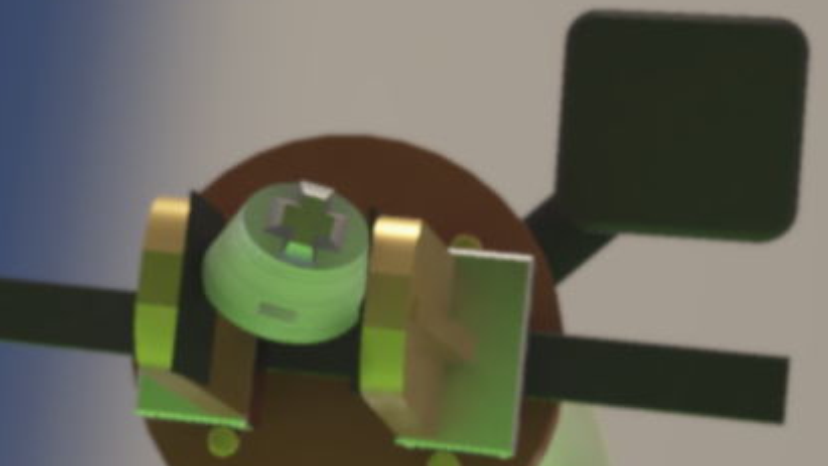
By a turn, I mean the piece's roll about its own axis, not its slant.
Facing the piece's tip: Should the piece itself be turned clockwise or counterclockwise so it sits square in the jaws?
counterclockwise
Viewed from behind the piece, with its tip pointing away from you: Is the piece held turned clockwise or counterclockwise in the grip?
counterclockwise
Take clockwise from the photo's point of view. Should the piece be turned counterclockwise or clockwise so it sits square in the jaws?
counterclockwise
